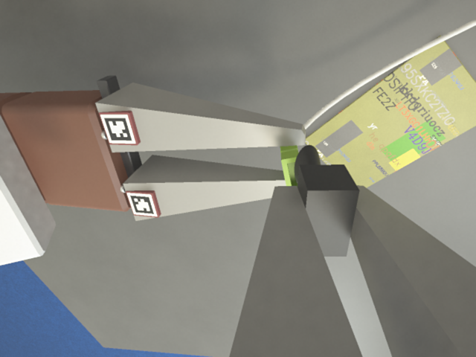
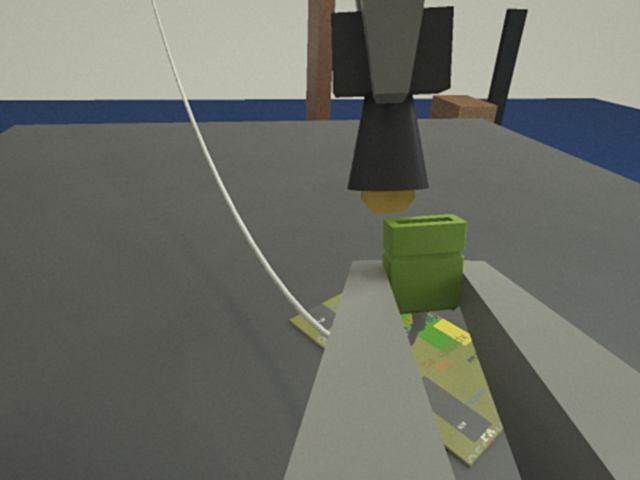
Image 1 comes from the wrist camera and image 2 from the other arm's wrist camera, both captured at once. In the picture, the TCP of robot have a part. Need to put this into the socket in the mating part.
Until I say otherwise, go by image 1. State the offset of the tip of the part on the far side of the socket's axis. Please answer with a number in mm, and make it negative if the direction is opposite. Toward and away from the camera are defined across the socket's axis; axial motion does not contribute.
-7.5

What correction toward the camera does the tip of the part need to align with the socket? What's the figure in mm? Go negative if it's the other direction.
-7.5

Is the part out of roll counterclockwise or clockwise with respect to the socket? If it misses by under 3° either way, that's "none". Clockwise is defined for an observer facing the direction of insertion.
Clockwise

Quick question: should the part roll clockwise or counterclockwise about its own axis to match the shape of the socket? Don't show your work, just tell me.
Counterclockwise

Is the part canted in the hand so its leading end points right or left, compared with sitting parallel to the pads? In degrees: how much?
0.0°

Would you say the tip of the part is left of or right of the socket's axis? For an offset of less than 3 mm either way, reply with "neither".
Right

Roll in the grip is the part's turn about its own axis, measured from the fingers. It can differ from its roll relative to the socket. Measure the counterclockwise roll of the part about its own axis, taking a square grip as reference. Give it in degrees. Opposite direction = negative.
0.0

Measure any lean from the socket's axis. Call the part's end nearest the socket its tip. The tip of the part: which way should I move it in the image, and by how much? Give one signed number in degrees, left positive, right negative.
-3.6°

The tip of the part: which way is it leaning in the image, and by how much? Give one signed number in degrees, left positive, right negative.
3.6°
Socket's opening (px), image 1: [293, 176]
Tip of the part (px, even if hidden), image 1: [304, 160]
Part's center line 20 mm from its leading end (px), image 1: [313, 183]
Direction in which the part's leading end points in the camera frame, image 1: [0.02, -0.50, 0.87]
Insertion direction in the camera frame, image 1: [0.08, -0.51, 0.86]
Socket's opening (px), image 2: [424, 220]
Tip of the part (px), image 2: [387, 212]
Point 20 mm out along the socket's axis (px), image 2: [428, 137]
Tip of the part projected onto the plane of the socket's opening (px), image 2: [387, 216]
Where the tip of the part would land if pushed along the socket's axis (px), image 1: [304, 159]
